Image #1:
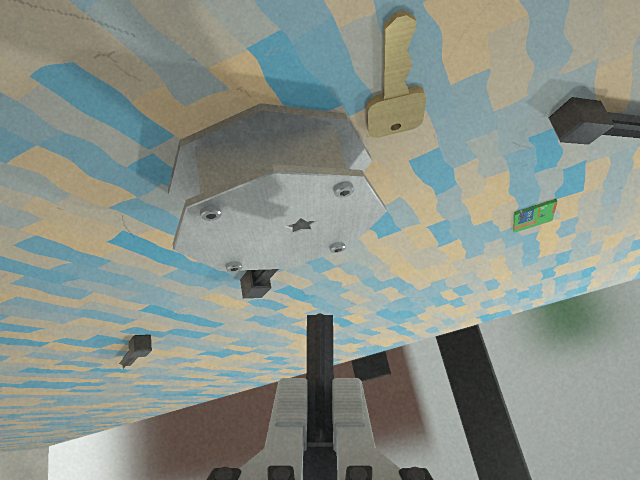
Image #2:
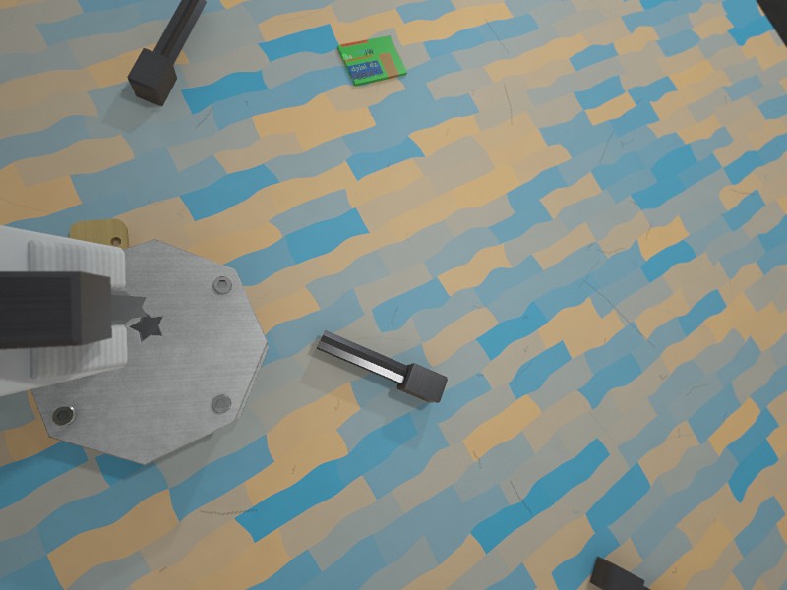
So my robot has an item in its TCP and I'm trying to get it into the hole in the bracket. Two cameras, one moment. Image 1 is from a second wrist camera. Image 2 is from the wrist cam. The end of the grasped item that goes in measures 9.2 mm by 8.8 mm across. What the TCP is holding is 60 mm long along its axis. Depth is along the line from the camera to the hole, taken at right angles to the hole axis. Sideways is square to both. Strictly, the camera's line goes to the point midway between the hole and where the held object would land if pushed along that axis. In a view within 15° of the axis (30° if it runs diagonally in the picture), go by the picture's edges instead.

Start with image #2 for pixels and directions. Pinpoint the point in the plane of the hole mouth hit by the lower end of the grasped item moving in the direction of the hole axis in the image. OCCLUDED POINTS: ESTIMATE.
(160, 325)

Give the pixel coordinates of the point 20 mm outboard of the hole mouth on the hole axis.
(129, 316)

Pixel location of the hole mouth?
(147, 326)

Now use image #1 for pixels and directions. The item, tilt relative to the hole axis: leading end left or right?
right

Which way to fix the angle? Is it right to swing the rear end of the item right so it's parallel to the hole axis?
yes

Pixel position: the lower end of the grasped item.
(320, 316)

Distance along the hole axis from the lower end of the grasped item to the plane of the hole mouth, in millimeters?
34.0 mm

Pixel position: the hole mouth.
(301, 226)

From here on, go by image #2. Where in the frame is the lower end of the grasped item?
(131, 307)

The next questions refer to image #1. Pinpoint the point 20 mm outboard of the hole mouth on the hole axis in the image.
(311, 275)

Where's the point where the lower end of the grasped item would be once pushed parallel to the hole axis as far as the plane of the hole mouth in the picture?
(302, 230)

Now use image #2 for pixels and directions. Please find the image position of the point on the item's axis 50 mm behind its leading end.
(58, 309)

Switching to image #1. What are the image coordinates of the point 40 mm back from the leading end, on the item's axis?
(320, 438)

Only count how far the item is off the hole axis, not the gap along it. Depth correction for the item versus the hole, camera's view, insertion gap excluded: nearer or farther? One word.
nearer

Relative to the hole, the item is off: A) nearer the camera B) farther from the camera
B

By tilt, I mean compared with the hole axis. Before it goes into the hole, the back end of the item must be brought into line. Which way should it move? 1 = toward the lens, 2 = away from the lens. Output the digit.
1

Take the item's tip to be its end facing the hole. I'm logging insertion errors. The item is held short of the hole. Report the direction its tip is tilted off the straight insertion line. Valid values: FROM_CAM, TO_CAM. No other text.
TO_CAM
